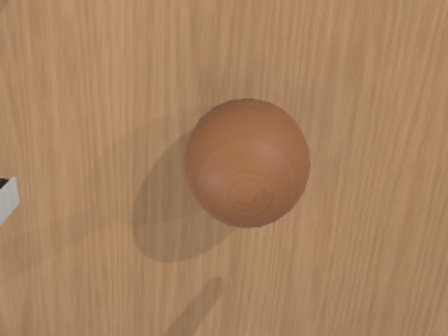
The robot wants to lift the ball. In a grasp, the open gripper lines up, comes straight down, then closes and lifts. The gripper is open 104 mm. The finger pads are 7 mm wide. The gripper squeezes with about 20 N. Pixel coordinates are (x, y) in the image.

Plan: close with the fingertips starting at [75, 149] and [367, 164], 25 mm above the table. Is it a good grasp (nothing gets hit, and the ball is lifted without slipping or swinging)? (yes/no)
yes
